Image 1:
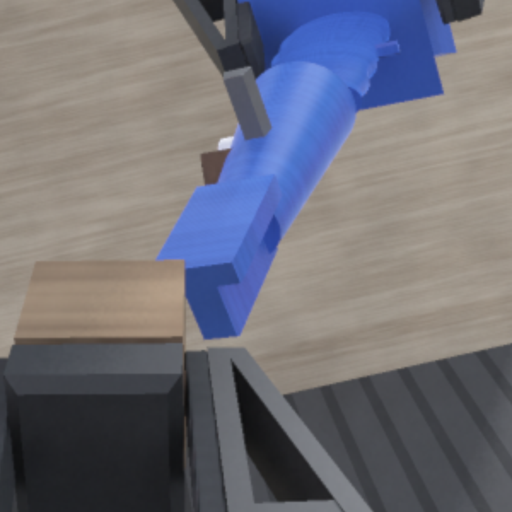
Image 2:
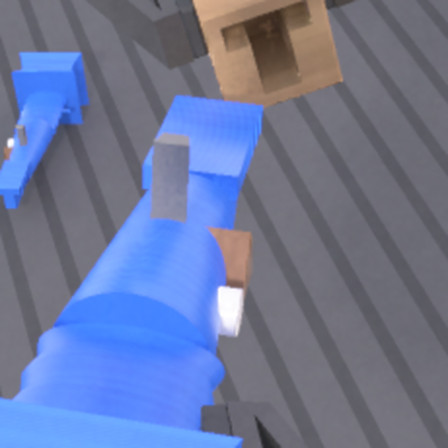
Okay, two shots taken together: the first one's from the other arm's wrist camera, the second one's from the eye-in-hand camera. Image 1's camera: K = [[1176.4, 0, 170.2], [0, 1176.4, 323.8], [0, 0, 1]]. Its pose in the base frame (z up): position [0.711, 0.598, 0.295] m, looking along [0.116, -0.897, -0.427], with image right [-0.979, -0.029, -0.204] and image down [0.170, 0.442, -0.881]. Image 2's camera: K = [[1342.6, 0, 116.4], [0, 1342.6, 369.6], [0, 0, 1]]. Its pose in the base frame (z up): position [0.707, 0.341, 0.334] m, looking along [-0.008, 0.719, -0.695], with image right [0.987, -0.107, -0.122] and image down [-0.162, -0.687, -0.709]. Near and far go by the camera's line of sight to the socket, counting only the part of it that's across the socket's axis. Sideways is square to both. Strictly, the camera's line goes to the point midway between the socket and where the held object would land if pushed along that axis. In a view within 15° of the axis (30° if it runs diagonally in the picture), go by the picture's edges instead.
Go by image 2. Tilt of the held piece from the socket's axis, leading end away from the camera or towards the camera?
Away
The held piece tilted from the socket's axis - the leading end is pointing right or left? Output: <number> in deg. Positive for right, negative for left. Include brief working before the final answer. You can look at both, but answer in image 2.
Leading end at (217, 138)
50 mm back along its center line: (122, 379)
If it were straight, that would be at (301, 418)
The difference has a component of 153.5 px left
At about 10.66 px/mm, that's 153.5 / 10.66 = 14.4 mm
Its tail end leans asin(14.4 / 50) = 17° that way, so its leading end points right
Answer: +17
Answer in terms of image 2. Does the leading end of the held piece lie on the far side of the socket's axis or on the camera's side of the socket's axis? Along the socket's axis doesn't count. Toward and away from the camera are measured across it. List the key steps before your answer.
Image 2: leading end at (217, 138), socket at (273, 52)
Image 1: leading end at (206, 303), socket at (113, 324)
Let g be the gap along the axis, d the offset away from image 2's camera, and s the offset to the right in image 2
s ≈ -9.8 mm
In image 2 it looks 6.8 mm out along the axis: 0.51 g + 0.86 d + 0.05 s = 6.8
In image 1 it looks 3.7 mm out along the axis: 0.48 g - 0.87 d - 0.11 s = 3.7
Solving: g = 10.0 mm, d = 2.5 mm
Answer: Far side
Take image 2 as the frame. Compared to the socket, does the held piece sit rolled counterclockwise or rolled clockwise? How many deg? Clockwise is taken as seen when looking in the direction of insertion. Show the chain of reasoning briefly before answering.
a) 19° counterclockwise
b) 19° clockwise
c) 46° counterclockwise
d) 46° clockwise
Across its leading end, its midline runs from (177, 133) to (258, 143)
Matched to the socket, that would run from (179, 145) to (257, 131)
So it's rolled about 19° clockwise
Answer: b
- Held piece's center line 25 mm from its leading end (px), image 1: (262, 188)
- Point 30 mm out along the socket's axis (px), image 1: (128, 211)
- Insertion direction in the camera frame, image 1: [-0.02, 0.48, -0.88]
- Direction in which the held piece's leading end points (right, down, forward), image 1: [-0.31, 0.60, -0.73]
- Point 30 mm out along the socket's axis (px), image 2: (325, 185)
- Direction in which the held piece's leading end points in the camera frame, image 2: [0.24, -0.58, 0.78]
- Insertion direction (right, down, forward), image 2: [-0.10, -0.66, 0.75]
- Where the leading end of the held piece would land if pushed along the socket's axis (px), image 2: (205, 96)
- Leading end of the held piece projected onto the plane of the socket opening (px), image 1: (206, 347)
